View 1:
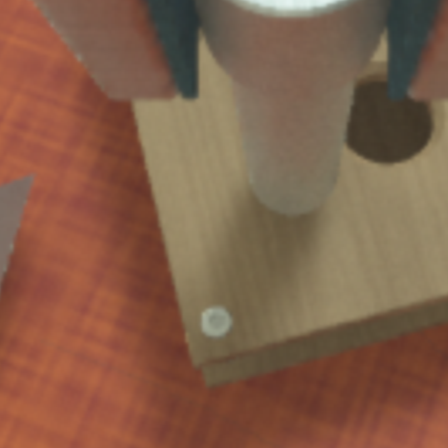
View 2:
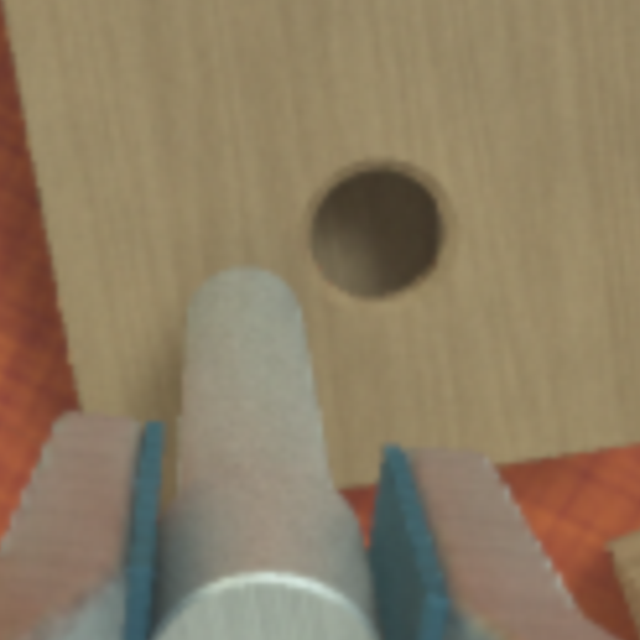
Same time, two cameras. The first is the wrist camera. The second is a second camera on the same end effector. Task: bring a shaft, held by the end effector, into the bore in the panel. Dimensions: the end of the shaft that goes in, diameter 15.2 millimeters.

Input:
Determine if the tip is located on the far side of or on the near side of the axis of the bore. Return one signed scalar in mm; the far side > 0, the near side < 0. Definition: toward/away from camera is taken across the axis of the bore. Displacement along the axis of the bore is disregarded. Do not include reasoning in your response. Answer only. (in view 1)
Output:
-14.3

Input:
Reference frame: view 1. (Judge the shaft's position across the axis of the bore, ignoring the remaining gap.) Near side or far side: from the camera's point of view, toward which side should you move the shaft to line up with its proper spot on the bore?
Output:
Far side

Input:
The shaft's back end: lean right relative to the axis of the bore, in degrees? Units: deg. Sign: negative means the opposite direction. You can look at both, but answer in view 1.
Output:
1

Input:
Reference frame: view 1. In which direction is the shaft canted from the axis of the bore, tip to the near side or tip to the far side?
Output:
far side

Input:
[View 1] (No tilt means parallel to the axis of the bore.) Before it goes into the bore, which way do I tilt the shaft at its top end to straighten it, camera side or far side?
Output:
Far side
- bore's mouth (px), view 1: (386, 113)
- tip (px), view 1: (293, 171)
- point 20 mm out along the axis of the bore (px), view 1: (398, 62)
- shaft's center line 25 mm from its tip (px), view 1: (293, 127)
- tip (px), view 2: (244, 322)
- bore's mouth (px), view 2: (378, 238)
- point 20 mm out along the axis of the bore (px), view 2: (399, 265)
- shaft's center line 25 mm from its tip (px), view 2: (248, 391)
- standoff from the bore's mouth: 3.8 mm
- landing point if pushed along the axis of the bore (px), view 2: (243, 316)
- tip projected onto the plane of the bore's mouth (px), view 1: (293, 178)
